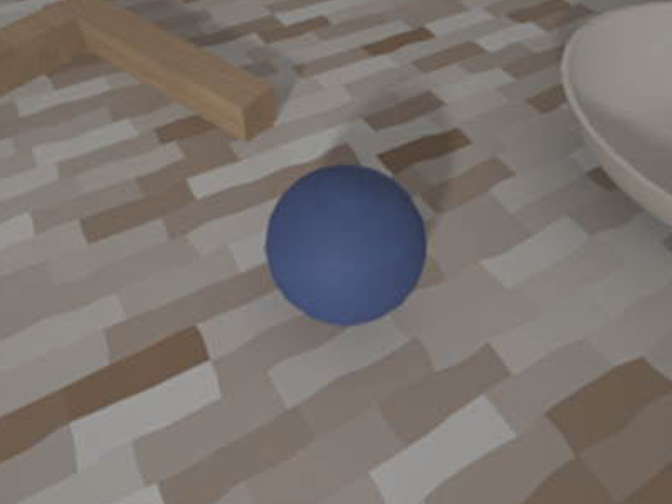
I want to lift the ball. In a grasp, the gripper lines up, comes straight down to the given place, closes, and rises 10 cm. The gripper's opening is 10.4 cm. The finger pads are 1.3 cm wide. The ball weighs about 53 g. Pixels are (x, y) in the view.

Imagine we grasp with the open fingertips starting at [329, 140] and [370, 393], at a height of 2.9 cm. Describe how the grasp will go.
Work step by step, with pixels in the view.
Way in: clear.
The fingers overlap it by 2.6 cm from their tips.
Width at the pads: 5.4 cm
Once gripped, the pads press on it about 10° from head-on.
Weight: about 53 g
Center of mass: [345, 244], 0.1 cm horizontally from the middle of where it's gripped
The pads can hold that.
Answer: It's held firmly, and lifts cleanly.
